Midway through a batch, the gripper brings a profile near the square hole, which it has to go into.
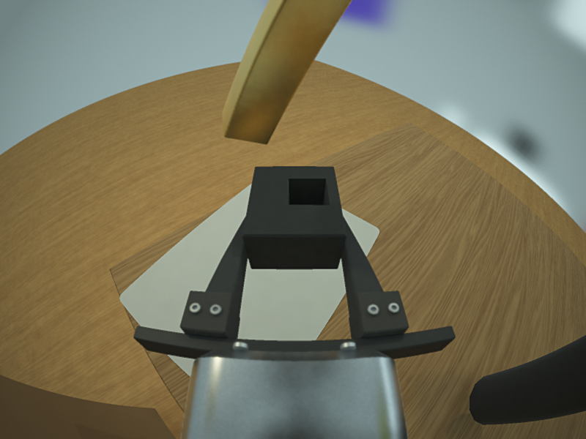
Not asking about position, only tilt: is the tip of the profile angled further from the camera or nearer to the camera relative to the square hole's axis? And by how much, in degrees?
further, 7 degrees
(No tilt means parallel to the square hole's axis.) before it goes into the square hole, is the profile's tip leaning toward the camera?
no
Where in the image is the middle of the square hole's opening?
(308, 190)
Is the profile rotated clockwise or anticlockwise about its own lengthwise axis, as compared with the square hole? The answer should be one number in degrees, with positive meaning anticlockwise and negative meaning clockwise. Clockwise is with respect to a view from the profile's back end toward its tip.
15
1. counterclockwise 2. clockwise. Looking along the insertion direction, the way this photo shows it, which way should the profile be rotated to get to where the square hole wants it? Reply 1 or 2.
2
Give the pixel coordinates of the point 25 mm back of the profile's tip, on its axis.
(265, 79)
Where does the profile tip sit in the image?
(244, 126)
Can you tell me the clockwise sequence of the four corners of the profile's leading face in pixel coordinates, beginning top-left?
(222, 110), (262, 118), (268, 145), (223, 137)
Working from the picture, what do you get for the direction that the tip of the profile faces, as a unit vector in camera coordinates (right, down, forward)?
[-0.44, 0.52, 0.73]
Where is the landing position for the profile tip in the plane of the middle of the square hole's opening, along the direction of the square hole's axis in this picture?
(252, 185)
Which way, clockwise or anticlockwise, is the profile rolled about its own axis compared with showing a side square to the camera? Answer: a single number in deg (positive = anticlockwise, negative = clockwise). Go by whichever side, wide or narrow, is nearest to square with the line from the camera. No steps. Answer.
18
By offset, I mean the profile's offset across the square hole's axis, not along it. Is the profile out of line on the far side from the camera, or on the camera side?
On the far side from the camera, 6.6 mm.
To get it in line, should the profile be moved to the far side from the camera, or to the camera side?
To the camera side, 6.6 mm.
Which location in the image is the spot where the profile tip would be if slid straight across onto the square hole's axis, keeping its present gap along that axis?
(310, 130)
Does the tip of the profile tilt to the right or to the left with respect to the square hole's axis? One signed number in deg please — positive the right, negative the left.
-25
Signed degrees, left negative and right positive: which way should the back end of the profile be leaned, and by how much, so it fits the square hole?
-25°
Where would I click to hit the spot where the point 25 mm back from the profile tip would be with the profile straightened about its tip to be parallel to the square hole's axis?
(238, 73)
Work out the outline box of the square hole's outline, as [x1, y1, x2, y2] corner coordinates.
[287, 178, 329, 205]
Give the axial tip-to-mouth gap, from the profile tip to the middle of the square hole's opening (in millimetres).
34.9 mm
